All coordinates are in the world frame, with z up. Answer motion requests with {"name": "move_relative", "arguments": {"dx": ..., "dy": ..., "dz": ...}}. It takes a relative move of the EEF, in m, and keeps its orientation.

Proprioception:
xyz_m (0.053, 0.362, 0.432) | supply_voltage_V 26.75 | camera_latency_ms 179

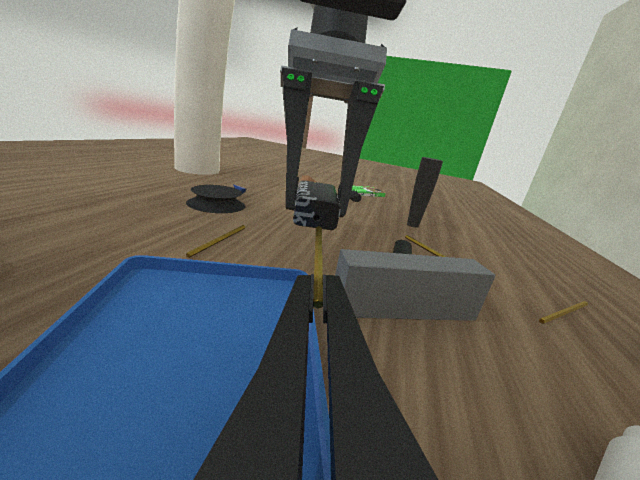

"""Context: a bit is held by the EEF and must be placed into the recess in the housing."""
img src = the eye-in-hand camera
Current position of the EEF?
(0.053, 0.362, 0.432)
